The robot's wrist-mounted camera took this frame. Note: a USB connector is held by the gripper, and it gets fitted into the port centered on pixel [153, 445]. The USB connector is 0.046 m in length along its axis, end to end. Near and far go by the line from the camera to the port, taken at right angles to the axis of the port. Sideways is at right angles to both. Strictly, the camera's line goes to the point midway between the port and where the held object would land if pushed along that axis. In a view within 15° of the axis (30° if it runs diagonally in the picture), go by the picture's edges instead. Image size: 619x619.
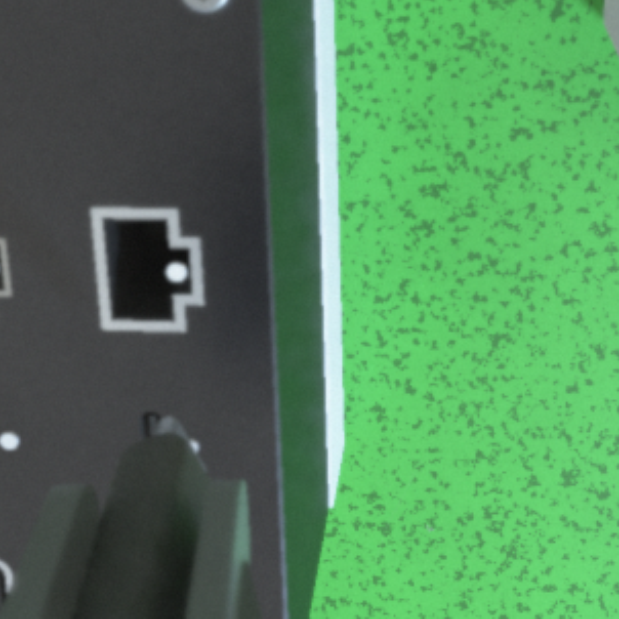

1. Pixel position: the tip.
(182, 448)

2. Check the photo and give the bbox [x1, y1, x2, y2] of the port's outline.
[138, 412, 167, 477]

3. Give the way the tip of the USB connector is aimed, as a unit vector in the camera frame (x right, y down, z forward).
[-0.02, -0.31, 0.95]

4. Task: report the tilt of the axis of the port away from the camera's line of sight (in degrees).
36 degrees

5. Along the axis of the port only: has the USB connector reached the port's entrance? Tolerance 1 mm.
No

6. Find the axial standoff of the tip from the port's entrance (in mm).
10.0 mm

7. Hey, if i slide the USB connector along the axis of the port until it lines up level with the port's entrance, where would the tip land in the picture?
(202, 399)

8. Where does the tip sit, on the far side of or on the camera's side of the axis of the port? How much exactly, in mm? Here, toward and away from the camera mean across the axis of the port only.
Camera's side, 8.1 mm

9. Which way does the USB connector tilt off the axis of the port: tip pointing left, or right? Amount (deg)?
Left, 6 degrees

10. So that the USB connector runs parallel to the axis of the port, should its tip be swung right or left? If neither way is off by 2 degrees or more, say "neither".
Right

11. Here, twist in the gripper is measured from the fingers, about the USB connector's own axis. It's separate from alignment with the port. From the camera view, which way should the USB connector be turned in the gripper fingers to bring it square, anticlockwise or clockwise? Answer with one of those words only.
clockwise

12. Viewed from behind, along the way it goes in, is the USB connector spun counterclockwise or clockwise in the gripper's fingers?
counterclockwise

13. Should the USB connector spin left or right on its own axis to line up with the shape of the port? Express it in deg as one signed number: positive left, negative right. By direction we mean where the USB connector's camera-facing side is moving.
-23

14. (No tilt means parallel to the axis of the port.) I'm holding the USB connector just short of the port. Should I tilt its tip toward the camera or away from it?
Toward the camera.

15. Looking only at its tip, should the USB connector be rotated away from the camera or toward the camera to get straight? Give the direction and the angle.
Toward the camera, 3°

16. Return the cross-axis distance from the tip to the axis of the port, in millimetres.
8.7 mm
